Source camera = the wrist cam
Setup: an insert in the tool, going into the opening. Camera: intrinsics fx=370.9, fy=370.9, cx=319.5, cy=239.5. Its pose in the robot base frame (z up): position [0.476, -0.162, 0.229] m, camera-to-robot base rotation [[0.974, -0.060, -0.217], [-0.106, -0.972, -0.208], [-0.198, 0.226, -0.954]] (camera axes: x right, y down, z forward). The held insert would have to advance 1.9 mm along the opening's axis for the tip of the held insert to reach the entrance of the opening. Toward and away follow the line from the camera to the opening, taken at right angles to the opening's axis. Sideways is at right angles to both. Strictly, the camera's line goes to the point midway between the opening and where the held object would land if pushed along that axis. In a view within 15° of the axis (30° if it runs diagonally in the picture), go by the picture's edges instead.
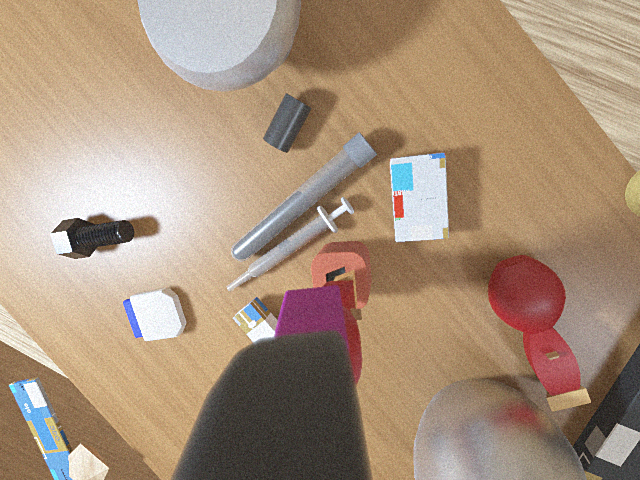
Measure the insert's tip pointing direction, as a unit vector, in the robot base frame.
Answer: [0.00, 0.00, -1.00]
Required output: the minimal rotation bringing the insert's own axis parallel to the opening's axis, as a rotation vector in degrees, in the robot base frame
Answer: [0, 0, 0]
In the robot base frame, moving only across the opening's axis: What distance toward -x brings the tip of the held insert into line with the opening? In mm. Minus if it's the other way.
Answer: 5.9
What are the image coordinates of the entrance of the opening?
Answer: [336, 284]
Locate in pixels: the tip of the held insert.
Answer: [346, 287]
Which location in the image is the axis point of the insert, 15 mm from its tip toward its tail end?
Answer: [342, 296]
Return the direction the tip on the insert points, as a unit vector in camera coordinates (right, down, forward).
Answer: [0.20, -0.23, 0.95]
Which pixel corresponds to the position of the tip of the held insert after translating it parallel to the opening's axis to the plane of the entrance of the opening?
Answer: [346, 285]
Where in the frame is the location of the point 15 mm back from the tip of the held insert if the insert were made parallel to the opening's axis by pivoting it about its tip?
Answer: [342, 296]
